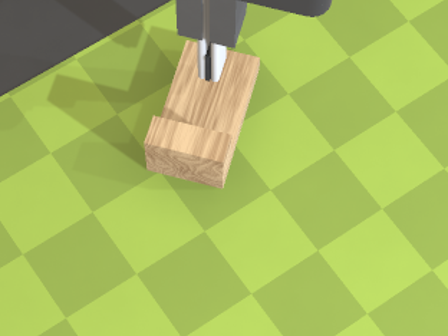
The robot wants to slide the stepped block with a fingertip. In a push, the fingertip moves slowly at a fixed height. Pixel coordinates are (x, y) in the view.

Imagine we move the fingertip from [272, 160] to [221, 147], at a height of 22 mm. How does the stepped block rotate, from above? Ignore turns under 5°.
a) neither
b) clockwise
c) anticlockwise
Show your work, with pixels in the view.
In the view, it goes mostly left.
The center of mass is at [200, 121]. Projected to the push's height, it's at [200, 114].
The push's line passes below the center of mass.
Pushing left, below the center of mass, turns it clockwise.
Answer: b
